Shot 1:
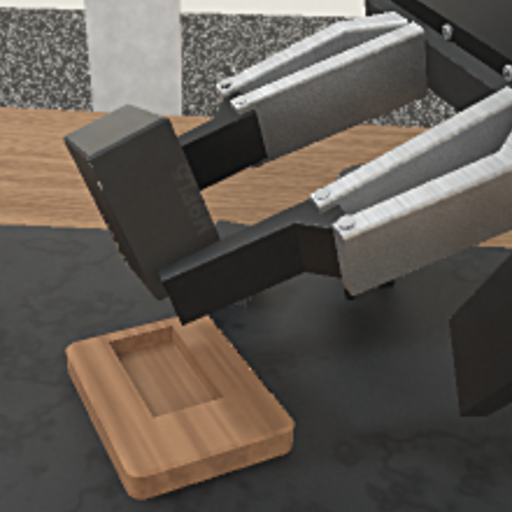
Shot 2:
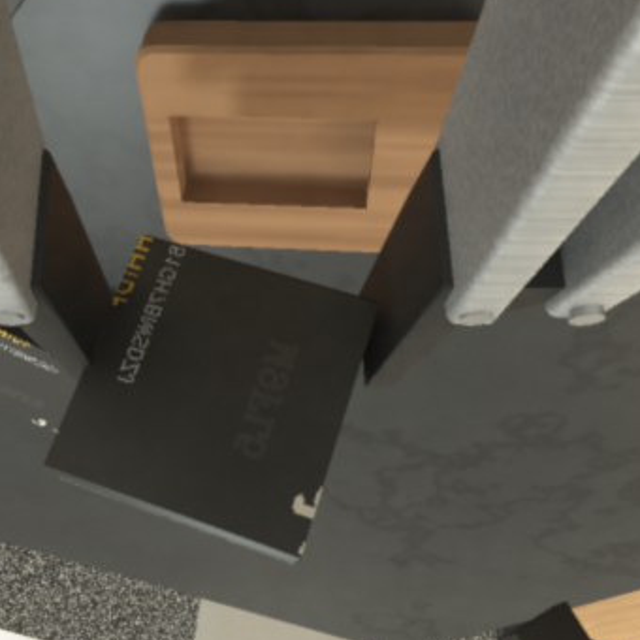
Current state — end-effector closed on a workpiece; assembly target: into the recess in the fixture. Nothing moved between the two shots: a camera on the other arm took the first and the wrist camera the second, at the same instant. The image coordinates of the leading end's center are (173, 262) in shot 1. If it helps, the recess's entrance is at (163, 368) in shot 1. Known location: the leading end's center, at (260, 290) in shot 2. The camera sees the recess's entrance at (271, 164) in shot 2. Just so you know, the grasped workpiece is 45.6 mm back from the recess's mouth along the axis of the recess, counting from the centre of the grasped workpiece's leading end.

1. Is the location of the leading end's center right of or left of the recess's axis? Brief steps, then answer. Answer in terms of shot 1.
Leading end at (173, 262), recess at (163, 368)
Gap along the axis ≈ 45.6 mm
Pushed straight in, it lands at (175, 368)
Its miss has a component of 12.4 px right
Scale that way ≈ 2.65 px/mm
Offset = 12.4 / 2.65 = 4.7 mm
Final answer: Right
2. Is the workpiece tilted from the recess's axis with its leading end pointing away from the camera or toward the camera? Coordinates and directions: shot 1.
Toward
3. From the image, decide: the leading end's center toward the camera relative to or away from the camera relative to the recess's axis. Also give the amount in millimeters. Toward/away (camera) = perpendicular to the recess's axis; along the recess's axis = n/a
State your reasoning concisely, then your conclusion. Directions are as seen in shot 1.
Shot 1: leading end at (173, 262), recess at (163, 368)
Shot 2: leading end at (260, 290), recess at (271, 164)
Let g be the gap along the axis, d the offset away from shot 1's camera, and s the offset to the right in shot 1
s ≈ 4.7 mm
In shot 1 it looks 35.8 mm out along the axis: 0.79 g + 0.62 d - 0.01 s = 35.8
In shot 2 it looks 1.3 mm across the axis (right is positive): -0.97 d + 0.24 s = 1.3
Solving: g = 45.5 mm, d = -0.2 mm
Final answer: Toward, 0.2 mm
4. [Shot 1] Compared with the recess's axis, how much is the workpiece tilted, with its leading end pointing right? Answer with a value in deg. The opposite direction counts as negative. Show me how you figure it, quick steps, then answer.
Leading end at (173, 262)
30 mm back along its center line: (136, 182)
If it were straight, that would be at (171, 179)
The difference has a component of 35.7 px left
At about 3.15 px/mm, that's 35.7 / 3.15 = 11.3 mm
Its tail end leans asin(11.3 / 30) = 22° that way, so its leading end points right
Final answer: 22
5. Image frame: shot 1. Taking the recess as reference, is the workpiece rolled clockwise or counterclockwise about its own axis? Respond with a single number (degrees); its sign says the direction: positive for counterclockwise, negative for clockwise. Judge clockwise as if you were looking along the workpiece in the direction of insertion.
-3
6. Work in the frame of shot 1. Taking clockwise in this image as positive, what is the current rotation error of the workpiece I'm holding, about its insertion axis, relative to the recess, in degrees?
+3°
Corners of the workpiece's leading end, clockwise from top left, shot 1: (127, 260), (184, 230), (227, 264), (160, 300)
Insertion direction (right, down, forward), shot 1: [0.01, 0.79, 0.61]
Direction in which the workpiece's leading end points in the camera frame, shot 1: [0.39, 0.79, 0.48]
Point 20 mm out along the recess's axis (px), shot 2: (264, 219)
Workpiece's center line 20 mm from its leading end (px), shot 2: (228, 379)
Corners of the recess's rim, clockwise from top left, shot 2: (168, 115), (377, 119), (367, 208), (181, 202)
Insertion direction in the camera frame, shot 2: [0.13, -0.79, 0.60]
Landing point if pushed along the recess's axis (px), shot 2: (279, 150)
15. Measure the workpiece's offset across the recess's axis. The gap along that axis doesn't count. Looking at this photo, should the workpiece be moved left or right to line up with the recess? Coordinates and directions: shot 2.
It should be moved left.
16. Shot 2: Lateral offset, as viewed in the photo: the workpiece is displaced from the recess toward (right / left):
Right
